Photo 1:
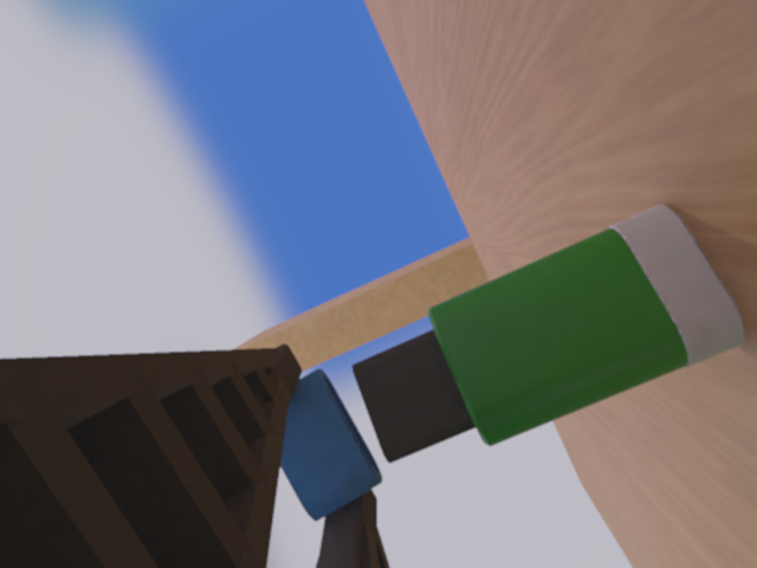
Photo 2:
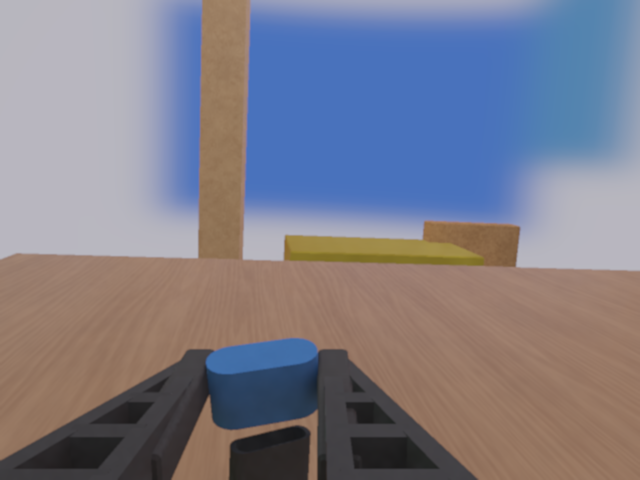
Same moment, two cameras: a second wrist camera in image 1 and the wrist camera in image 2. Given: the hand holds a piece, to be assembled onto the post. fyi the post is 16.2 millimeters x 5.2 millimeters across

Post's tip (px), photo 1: [371, 412]
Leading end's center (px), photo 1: [351, 423]
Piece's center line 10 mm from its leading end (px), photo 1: [297, 455]
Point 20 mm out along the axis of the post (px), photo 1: [257, 461]
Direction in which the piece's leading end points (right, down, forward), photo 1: [0.87, -0.50, 0.04]
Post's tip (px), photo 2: [271, 438]
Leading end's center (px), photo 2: [266, 409]
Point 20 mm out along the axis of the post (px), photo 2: [275, 337]
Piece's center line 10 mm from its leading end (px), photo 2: [263, 364]
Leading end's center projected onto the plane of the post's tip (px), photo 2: [265, 430]
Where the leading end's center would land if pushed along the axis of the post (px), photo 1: [375, 413]

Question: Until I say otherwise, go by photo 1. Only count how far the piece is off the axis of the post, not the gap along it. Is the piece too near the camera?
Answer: No

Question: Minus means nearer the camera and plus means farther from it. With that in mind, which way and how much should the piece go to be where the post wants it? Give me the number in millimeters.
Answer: -3 mm

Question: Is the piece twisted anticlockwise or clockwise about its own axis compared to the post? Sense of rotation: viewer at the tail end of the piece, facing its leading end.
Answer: Clockwise

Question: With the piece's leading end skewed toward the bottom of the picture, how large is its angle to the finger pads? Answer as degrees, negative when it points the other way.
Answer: -1

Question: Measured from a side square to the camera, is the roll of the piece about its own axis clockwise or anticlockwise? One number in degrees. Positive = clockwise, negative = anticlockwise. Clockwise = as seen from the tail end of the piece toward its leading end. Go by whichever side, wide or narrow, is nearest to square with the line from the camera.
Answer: +6

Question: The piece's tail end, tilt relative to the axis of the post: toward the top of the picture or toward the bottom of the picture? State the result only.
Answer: Down

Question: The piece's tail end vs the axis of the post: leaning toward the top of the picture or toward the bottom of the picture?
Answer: Down

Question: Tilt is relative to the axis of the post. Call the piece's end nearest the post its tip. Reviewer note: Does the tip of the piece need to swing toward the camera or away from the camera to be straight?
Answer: The tip needs to swing 7° toward the camera.

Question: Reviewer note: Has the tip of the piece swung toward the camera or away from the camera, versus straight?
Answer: The tip has swung 7° away from the camera.

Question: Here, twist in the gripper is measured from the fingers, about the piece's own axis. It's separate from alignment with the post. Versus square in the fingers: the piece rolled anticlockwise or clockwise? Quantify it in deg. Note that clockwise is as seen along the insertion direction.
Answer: Anticlockwise, 14 degrees

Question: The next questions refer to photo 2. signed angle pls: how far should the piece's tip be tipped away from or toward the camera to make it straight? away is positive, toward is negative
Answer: -9°

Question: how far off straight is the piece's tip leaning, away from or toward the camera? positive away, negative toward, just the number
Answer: +9°
